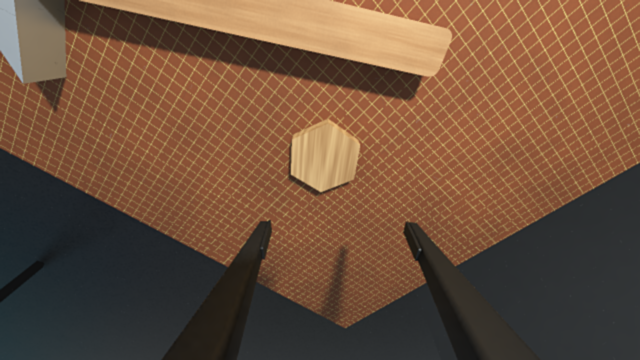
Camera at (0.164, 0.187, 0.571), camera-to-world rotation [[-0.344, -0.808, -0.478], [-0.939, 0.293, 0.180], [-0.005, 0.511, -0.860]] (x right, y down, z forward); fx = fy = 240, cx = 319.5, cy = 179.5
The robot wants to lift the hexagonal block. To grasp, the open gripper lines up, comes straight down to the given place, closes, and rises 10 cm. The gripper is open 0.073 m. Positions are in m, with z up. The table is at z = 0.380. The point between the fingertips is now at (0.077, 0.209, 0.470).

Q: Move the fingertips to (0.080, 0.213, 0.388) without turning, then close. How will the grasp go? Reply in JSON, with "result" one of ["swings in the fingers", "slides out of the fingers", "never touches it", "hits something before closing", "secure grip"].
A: {"result": "secure grip"}
